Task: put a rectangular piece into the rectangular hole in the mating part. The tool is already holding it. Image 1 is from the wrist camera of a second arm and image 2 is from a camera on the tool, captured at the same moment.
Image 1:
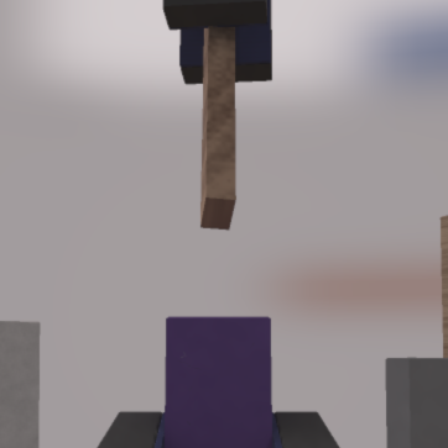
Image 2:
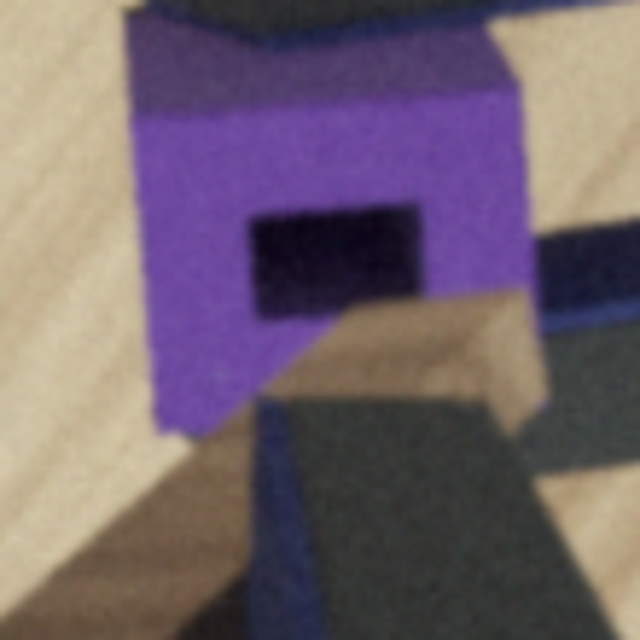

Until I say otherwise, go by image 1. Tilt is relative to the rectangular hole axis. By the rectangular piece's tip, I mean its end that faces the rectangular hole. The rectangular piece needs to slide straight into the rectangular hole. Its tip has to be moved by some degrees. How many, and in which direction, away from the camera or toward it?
19.8 degrees, away from the camera.
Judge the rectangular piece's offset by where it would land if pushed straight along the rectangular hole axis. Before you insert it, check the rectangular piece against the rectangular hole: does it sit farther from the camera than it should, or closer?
Closer
